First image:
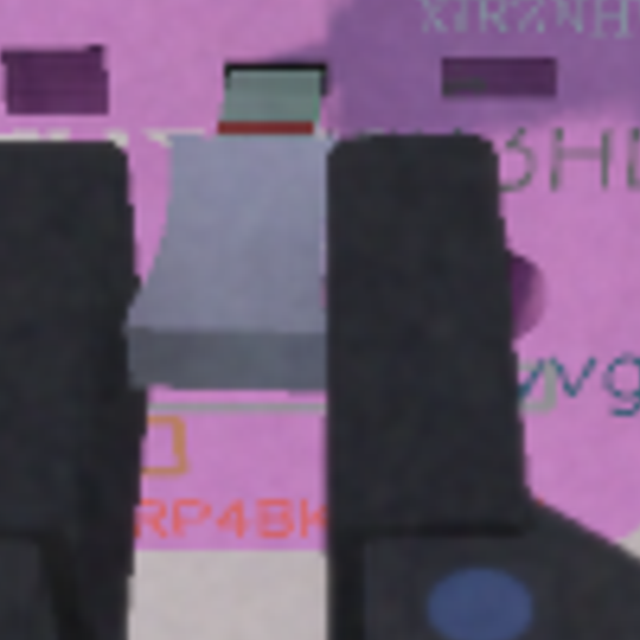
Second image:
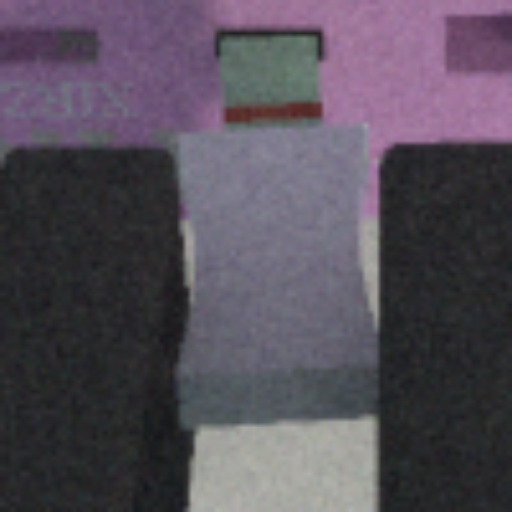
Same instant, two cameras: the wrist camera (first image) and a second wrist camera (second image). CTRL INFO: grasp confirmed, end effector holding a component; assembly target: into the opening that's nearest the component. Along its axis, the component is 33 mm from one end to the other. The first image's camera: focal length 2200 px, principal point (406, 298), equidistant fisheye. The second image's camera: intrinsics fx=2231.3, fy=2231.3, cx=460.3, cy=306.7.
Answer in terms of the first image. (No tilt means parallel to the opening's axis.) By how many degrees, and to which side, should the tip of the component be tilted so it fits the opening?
3° to the left
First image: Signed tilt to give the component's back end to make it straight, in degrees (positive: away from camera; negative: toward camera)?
-3°
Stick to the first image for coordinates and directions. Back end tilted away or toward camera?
away
